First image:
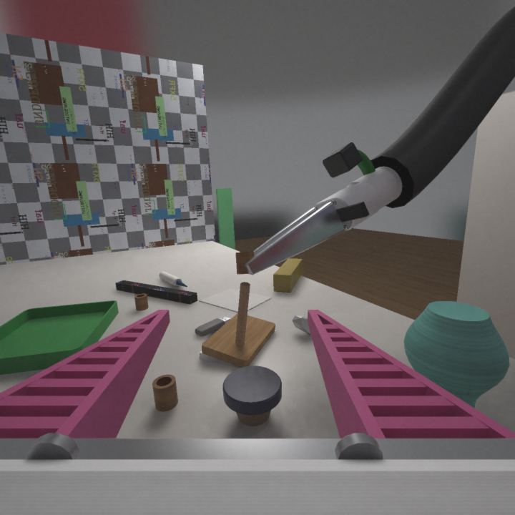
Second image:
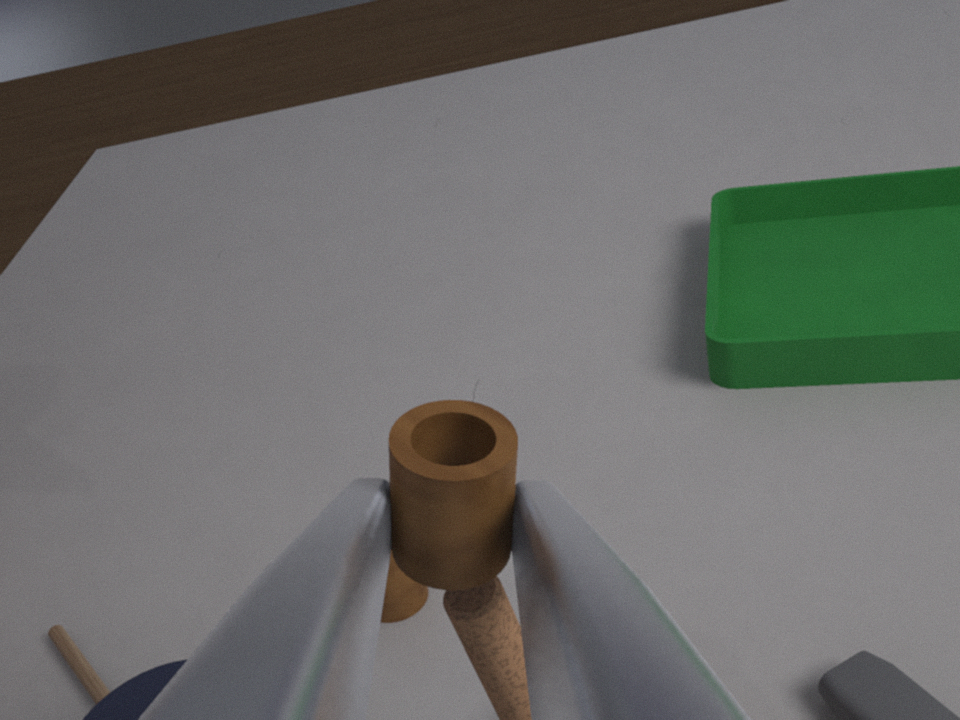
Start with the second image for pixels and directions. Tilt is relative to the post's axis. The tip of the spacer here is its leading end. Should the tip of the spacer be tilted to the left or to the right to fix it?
The tip should be tilted to the right.

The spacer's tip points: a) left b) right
a
